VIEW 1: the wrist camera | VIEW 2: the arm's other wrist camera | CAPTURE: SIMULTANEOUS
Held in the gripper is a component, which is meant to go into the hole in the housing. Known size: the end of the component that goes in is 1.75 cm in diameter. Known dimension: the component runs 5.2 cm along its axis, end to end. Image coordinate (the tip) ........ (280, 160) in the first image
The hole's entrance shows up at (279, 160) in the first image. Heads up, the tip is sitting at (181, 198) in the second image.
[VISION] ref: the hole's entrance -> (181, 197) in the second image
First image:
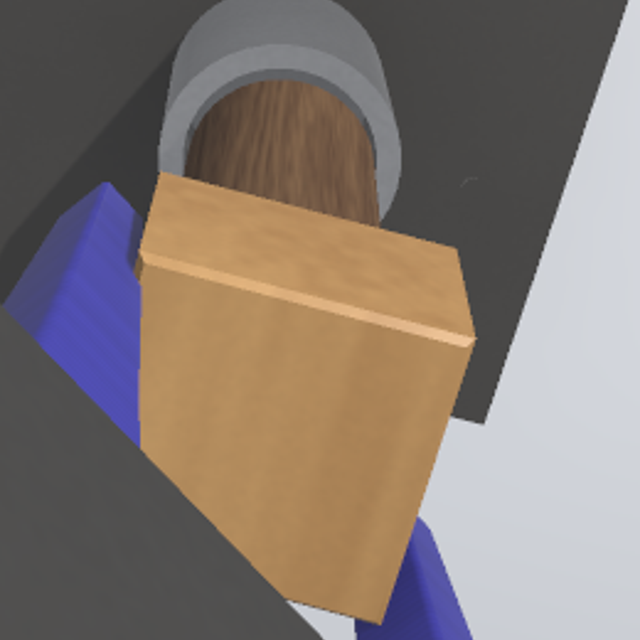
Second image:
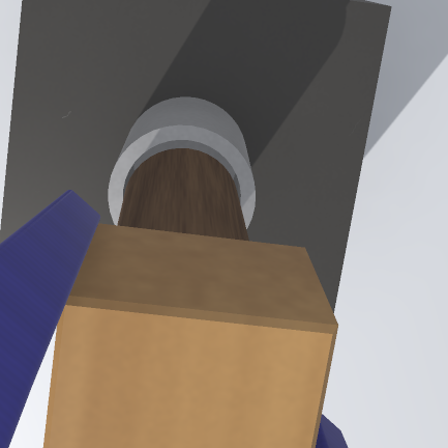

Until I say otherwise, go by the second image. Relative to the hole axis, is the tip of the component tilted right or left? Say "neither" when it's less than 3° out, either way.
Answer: neither
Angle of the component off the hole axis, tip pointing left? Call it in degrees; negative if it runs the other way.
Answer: 2
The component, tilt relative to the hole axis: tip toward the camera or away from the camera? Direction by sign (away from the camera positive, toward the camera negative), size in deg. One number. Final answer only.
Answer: 0
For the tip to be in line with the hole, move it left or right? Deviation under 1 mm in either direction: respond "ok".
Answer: ok
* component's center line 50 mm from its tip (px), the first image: (264, 432)
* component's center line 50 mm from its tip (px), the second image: (182, 422)
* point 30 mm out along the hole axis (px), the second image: (173, 292)
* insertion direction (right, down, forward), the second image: [-0.01, -0.17, 0.99]
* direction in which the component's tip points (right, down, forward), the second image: [-0.04, -0.17, 0.98]
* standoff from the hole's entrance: 0 mm
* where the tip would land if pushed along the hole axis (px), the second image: (181, 197)
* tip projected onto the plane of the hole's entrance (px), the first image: (280, 159)
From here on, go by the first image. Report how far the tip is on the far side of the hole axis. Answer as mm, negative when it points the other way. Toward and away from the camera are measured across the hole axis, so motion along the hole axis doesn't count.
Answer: 0
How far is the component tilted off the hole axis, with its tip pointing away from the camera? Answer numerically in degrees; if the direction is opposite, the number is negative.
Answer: 1
